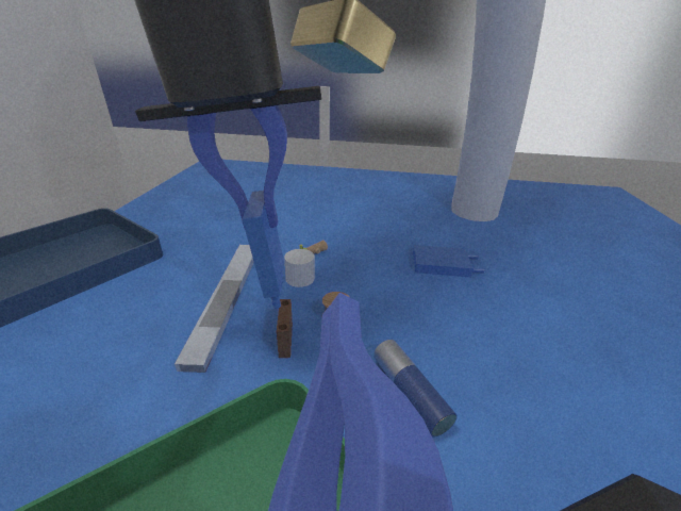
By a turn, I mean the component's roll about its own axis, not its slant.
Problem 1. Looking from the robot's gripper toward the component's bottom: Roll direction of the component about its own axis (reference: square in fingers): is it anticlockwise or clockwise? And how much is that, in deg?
0°
